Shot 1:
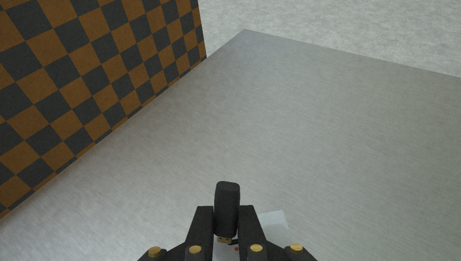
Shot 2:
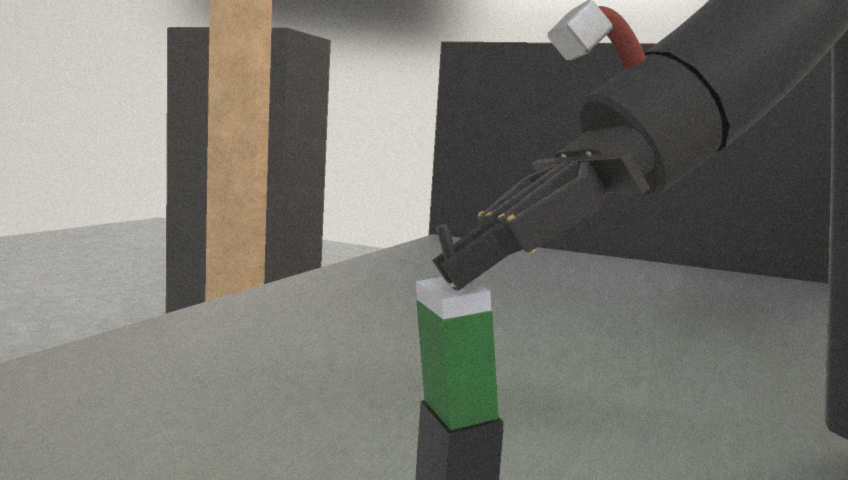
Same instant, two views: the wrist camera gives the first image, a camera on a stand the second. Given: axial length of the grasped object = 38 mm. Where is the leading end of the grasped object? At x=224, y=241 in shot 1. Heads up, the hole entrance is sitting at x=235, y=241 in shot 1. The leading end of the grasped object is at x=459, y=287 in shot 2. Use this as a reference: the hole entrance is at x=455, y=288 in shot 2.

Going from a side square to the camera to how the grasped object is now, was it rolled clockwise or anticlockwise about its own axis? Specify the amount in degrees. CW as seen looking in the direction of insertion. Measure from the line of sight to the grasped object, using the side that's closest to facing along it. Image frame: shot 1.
clockwise, 7°
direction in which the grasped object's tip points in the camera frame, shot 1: [-0.06, 0.88, 0.47]
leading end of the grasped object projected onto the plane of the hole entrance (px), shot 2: x=459, y=291
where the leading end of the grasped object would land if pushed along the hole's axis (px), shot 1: x=224, y=243
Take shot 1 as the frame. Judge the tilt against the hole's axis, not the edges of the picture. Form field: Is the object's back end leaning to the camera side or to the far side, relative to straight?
The back end leans 8° to the far side.
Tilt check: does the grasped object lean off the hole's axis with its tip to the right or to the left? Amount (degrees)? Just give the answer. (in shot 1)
left, 11°
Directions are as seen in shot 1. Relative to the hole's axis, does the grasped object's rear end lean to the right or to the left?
right
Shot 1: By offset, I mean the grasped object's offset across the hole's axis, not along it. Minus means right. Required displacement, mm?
-6.0 mm
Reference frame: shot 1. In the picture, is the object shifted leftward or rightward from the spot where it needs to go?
It's shifted leftward.
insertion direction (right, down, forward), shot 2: [0.08, 0.98, 0.20]
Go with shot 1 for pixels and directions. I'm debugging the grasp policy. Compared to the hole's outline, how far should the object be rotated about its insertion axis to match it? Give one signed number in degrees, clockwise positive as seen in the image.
-16°
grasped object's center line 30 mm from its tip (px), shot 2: x=445, y=239
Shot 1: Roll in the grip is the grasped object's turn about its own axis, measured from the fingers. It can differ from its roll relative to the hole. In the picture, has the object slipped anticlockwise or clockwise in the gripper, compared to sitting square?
clockwise
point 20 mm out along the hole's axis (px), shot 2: x=453, y=256
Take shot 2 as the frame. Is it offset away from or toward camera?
Toward
